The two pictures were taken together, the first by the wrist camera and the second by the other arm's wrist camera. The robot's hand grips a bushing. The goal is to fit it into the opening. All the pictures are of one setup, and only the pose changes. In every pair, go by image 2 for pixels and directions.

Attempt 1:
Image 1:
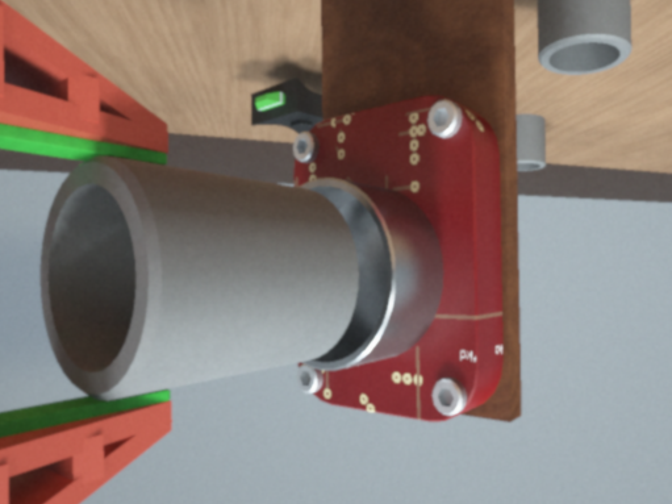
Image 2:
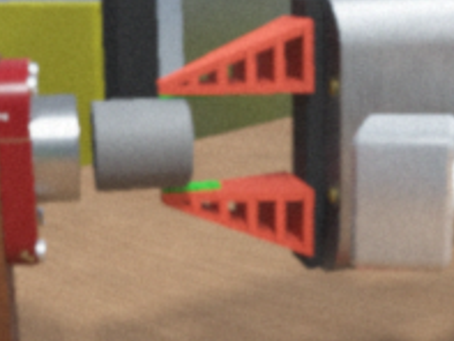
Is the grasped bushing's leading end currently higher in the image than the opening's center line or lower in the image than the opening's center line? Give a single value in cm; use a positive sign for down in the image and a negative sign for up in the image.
0.00
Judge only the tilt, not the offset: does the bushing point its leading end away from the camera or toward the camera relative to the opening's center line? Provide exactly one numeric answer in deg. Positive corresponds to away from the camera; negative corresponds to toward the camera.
0.0
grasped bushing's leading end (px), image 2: (93,147)

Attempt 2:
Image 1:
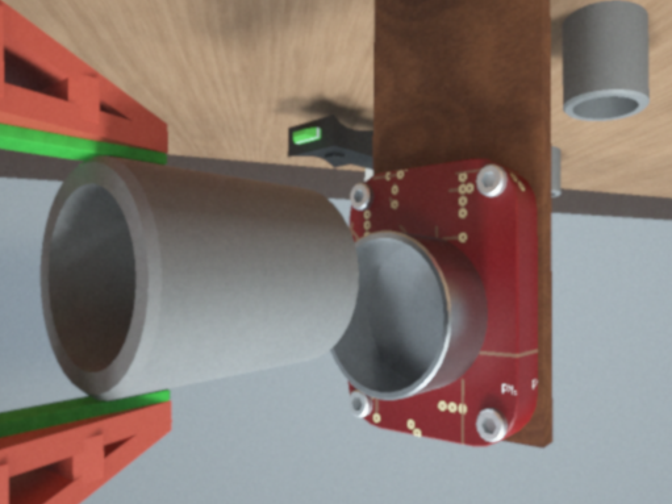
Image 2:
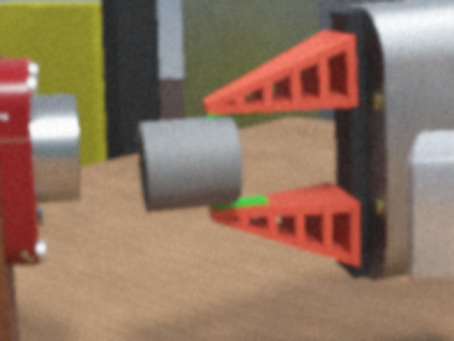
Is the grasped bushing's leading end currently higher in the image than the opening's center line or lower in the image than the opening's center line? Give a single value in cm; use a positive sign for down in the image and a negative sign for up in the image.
0.74
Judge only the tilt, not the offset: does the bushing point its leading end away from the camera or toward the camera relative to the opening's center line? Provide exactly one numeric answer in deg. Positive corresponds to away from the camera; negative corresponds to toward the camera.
1.0
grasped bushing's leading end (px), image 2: (143,168)

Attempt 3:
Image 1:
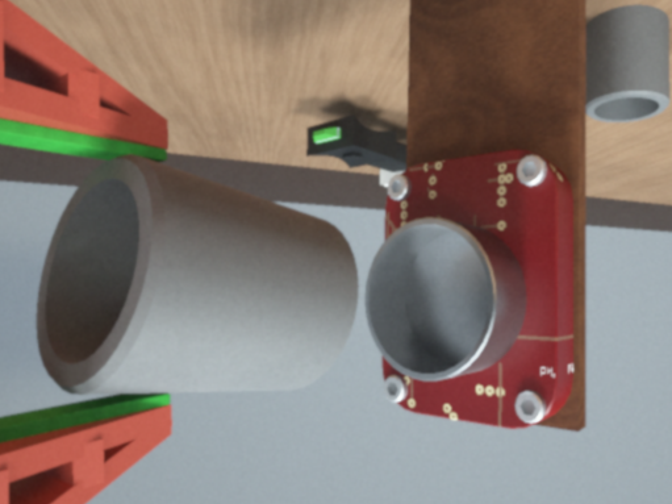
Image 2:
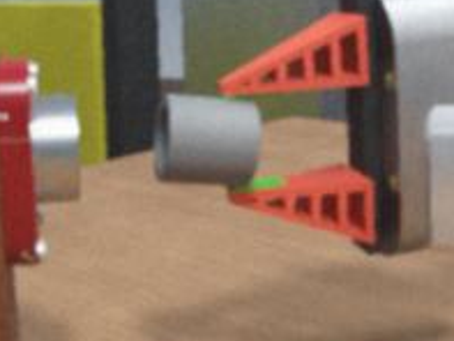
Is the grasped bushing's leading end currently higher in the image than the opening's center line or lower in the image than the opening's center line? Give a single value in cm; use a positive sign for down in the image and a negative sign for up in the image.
-0.17
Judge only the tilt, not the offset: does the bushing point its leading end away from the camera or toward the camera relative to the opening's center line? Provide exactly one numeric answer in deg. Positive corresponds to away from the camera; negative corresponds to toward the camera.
-2.0
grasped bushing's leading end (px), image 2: (162,138)

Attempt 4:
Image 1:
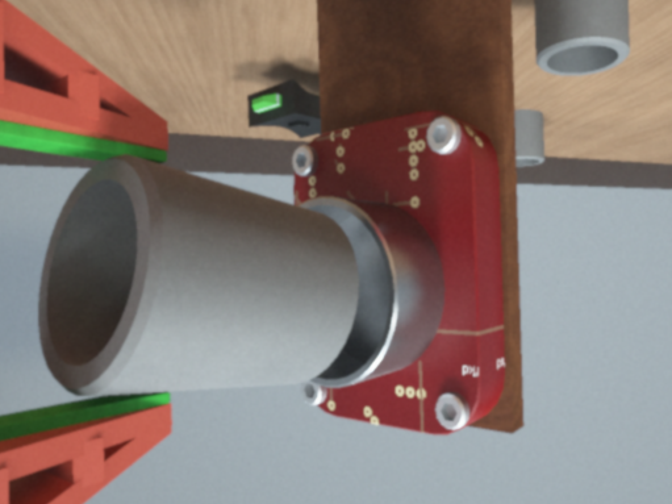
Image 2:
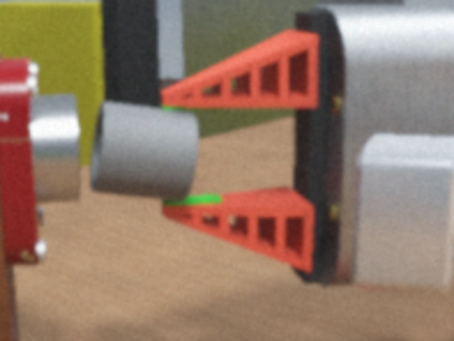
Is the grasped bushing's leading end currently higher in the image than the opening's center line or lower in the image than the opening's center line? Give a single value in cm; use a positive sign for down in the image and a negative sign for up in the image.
0.00
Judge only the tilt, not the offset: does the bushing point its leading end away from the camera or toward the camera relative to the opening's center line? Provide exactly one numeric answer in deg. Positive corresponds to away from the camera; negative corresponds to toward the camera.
-2.7
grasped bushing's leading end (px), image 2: (96,147)

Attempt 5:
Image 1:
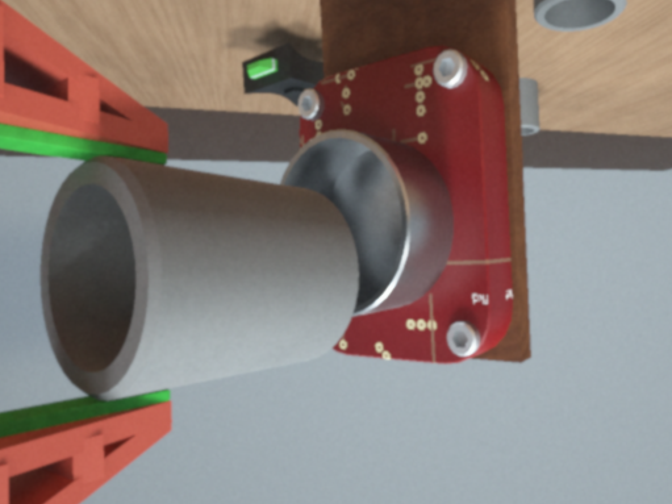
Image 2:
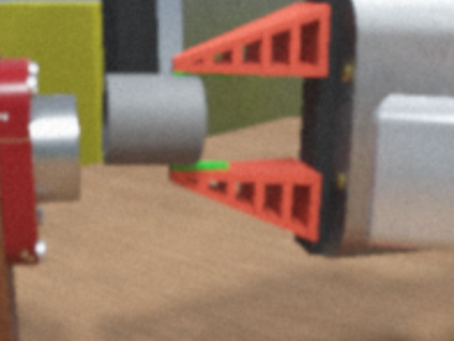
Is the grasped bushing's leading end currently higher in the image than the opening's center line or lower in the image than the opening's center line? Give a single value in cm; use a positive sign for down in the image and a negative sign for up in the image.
-0.82
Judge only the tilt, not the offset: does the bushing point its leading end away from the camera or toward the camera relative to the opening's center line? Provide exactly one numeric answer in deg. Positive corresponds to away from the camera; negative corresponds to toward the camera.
-1.4
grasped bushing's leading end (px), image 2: (105,120)
